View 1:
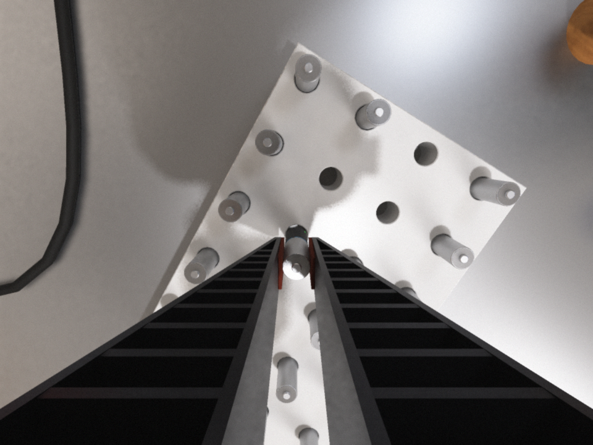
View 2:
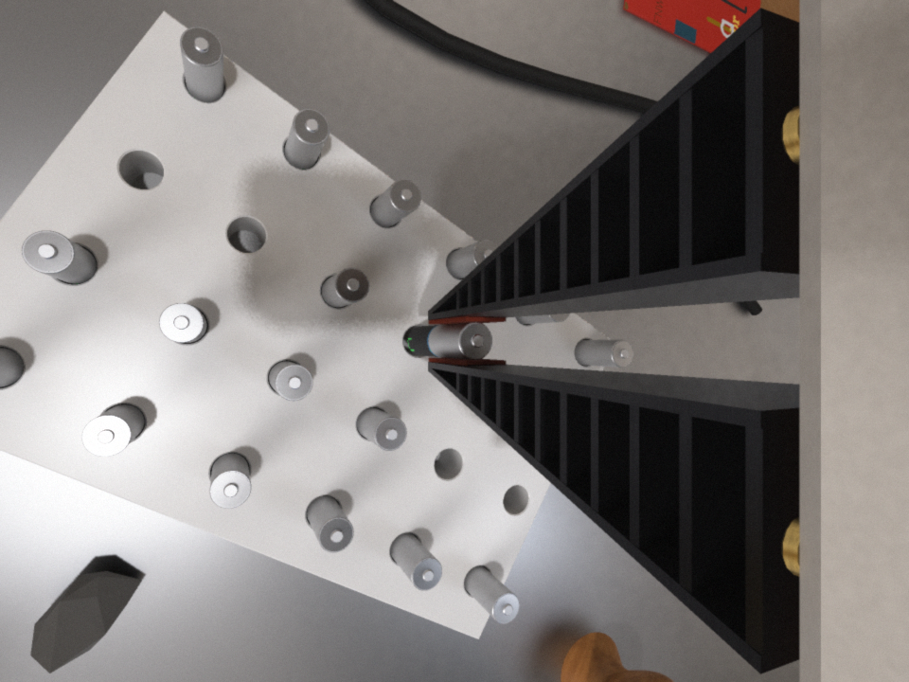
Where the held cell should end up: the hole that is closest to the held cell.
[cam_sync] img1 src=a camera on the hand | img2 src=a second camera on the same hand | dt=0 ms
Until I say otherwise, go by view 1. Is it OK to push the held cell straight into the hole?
Yes. It's lined up and straight, so push it straight in.
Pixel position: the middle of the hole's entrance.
x=296, y=235
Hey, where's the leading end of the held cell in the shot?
x=296, y=237
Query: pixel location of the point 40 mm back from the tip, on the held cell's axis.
x=296, y=263
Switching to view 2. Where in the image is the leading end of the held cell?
x=421, y=340
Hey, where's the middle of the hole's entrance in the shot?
x=418, y=340
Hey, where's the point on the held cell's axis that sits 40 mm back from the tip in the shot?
x=470, y=341
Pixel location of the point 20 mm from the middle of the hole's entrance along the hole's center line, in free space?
x=439, y=340
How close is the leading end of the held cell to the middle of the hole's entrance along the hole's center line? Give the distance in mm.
2.8 mm
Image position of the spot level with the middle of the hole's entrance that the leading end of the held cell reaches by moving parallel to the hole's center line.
x=418, y=340
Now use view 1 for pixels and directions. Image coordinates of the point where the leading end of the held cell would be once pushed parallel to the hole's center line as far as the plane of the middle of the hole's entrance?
x=296, y=235
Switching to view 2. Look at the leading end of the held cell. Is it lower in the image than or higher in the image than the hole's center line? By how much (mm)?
0.0 mm
